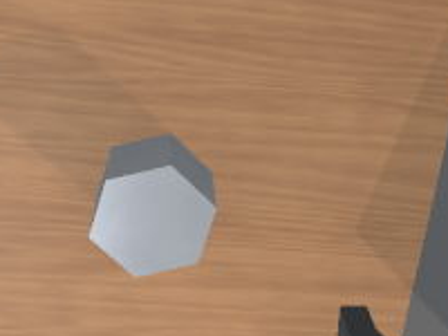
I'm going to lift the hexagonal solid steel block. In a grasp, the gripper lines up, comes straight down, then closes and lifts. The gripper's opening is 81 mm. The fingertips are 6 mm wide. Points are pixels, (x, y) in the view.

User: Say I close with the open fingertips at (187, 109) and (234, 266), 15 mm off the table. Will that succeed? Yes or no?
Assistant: No
